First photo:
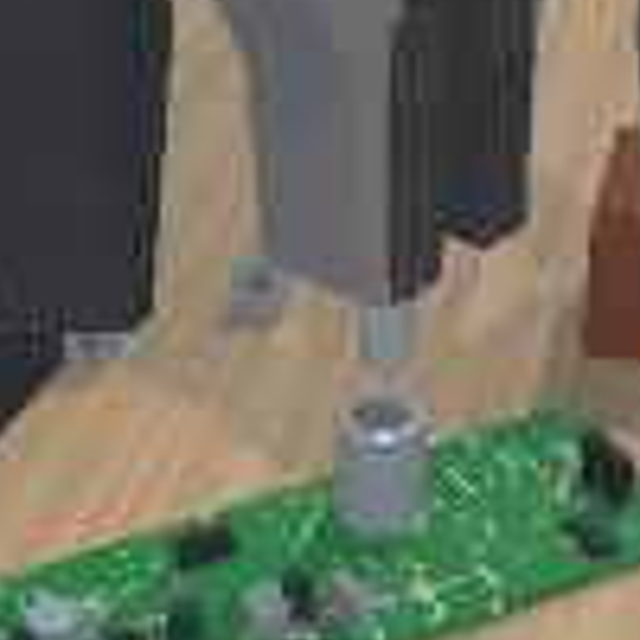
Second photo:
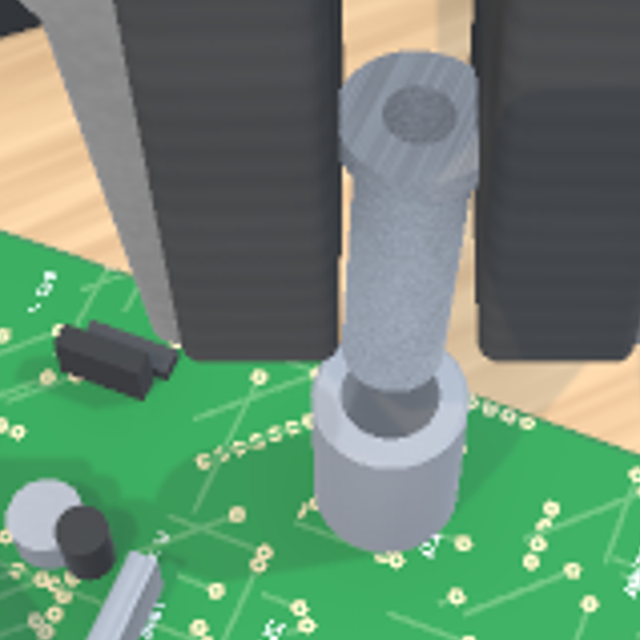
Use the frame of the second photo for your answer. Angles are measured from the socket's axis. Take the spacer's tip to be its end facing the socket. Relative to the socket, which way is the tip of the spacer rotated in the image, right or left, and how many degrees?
Left, 2 degrees
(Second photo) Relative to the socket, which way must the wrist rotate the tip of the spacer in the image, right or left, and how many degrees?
Right, 2 degrees
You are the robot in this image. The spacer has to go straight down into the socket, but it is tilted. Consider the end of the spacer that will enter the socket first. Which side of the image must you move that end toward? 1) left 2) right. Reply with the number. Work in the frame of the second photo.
2
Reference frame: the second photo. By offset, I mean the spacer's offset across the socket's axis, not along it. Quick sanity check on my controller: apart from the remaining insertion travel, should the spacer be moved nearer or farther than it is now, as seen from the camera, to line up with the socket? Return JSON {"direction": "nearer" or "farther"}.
{"direction": "farther"}
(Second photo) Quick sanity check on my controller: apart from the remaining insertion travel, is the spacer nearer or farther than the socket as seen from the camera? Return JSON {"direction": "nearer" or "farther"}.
{"direction": "nearer"}
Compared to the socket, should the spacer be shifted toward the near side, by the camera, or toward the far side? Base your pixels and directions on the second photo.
Toward the far side, 0.8 mm.
